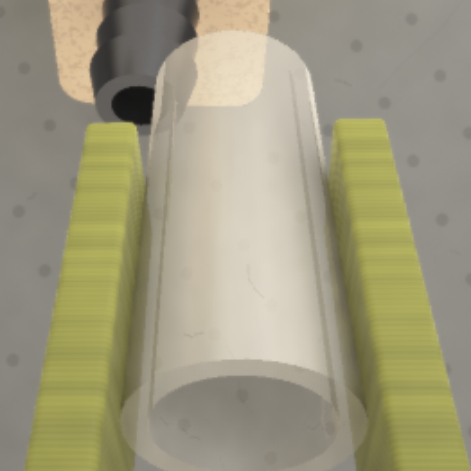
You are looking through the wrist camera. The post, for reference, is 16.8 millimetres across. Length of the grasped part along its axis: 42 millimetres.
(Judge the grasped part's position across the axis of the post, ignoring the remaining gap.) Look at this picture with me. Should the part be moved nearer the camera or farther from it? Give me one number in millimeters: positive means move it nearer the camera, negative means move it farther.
-5.0 mm

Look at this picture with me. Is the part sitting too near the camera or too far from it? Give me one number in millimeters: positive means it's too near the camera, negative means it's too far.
+5.0 mm

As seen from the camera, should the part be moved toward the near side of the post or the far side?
far

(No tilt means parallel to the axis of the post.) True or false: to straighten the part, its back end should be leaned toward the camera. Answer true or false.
false

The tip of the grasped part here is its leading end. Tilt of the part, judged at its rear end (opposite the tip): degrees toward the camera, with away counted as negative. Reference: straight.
3°

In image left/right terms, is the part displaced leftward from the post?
No

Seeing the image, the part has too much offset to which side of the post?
The right

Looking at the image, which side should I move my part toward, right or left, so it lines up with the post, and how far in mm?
Left, 13.4 mm
